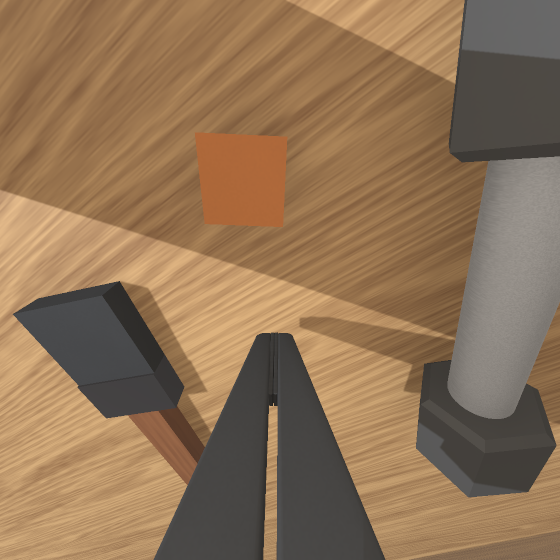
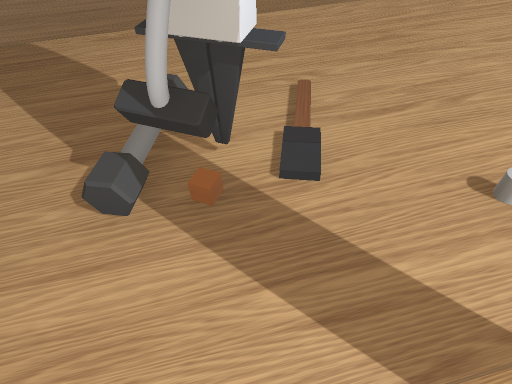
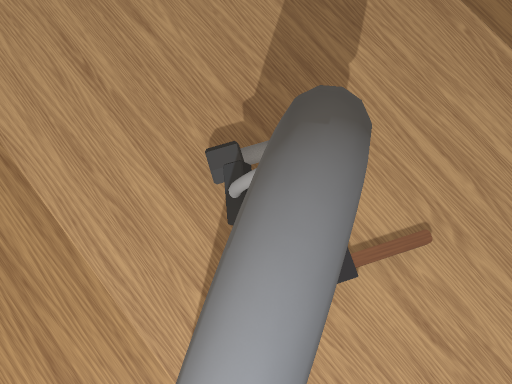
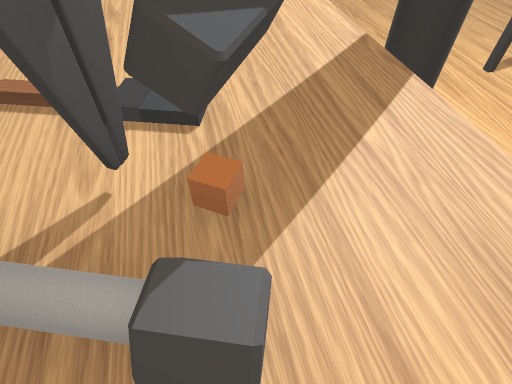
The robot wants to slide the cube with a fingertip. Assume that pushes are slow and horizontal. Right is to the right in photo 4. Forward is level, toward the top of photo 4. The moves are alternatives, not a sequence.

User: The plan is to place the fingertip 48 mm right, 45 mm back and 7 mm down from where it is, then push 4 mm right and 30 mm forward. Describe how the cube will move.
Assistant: It slides, and turns clockwise by about 25° (seen from above).

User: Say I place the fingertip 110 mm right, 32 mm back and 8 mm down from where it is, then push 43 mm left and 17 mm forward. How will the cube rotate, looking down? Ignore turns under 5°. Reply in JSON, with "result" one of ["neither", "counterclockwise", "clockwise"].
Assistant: {"result": "neither"}

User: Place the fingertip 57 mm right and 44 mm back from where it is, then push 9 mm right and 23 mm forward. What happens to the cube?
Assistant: It slides, and turns counterclockwise by about 35° (seen from above).

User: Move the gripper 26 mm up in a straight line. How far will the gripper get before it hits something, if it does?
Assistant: All the way

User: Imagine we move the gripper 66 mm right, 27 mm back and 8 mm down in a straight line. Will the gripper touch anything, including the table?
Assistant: Yes.

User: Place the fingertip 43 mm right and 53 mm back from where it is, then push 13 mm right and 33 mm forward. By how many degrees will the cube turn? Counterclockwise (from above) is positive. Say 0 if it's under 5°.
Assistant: 0

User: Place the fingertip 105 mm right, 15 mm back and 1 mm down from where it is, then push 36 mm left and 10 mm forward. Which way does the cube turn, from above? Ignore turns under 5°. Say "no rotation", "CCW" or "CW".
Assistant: CCW

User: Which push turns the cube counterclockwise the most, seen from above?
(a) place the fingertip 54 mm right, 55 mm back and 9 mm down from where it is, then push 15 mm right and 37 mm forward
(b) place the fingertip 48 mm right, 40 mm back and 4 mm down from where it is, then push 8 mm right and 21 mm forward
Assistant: (a)

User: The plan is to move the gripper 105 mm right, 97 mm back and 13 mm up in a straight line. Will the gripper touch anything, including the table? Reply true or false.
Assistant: true
